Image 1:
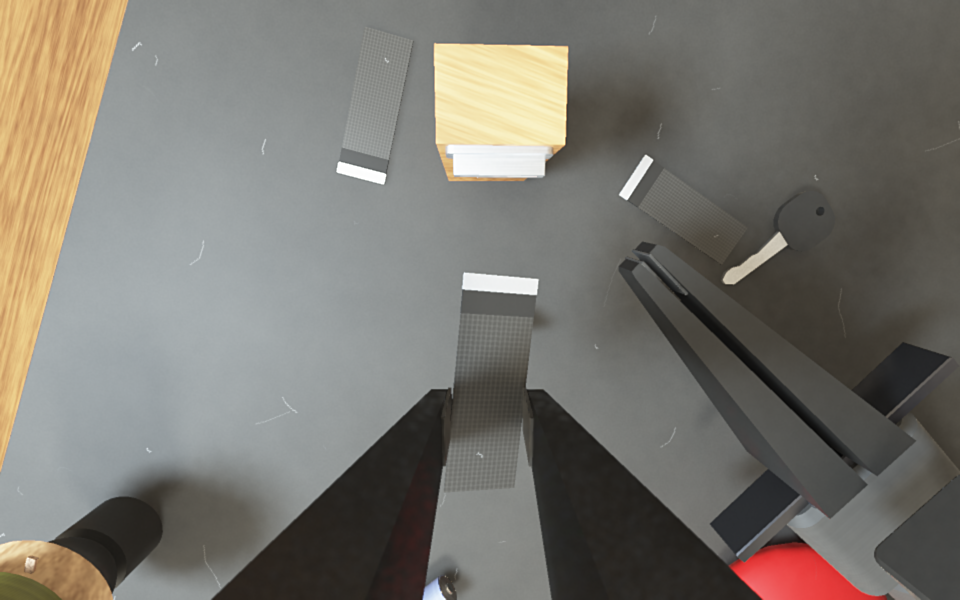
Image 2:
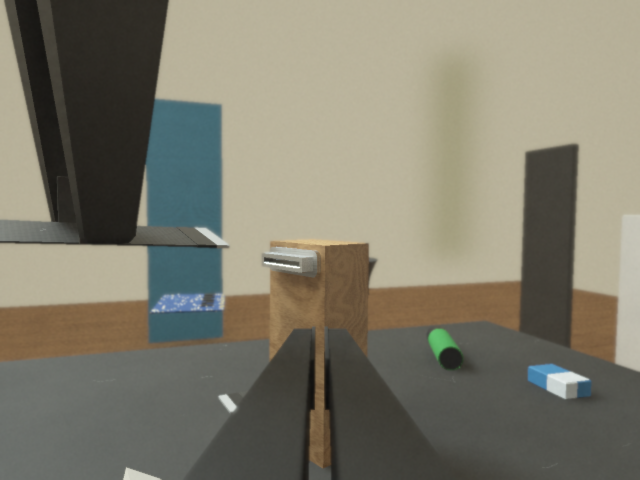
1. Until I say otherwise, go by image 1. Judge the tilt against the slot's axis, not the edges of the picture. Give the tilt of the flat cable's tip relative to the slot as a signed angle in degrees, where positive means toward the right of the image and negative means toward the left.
+5.6°
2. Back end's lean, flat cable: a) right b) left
b
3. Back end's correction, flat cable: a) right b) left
a
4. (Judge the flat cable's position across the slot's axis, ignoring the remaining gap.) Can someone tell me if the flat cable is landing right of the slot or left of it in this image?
It's landing right of it.
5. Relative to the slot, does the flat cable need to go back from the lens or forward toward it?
Back from the lens, 9 mm.
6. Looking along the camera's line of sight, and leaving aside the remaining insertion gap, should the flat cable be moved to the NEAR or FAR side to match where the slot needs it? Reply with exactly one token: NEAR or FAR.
FAR
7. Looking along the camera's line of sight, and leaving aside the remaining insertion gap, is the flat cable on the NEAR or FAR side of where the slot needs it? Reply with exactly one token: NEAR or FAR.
NEAR
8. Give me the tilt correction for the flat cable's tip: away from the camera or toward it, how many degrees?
Toward the camera, 3.7°
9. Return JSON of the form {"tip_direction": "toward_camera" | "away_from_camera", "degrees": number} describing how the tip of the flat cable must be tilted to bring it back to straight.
{"tip_direction": "toward_camera", "degrees": 3.7}
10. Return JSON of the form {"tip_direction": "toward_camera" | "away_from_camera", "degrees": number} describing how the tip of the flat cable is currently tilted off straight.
{"tip_direction": "away_from_camera", "degrees": 3.7}
